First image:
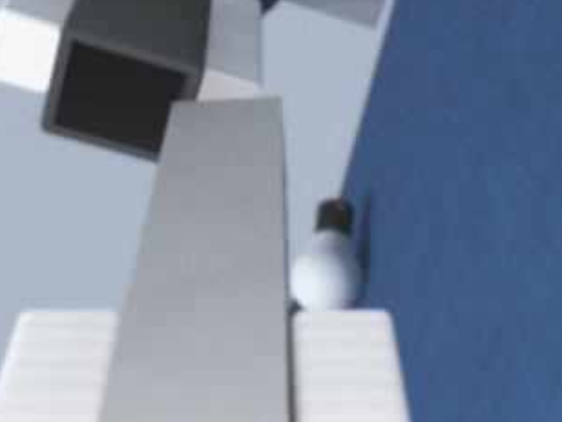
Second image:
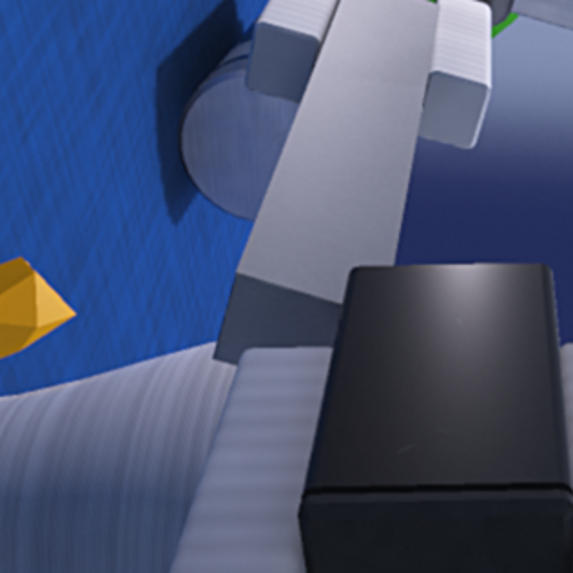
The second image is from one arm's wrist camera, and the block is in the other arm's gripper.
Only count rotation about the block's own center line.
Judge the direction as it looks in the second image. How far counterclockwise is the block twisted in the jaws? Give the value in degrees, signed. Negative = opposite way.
-4
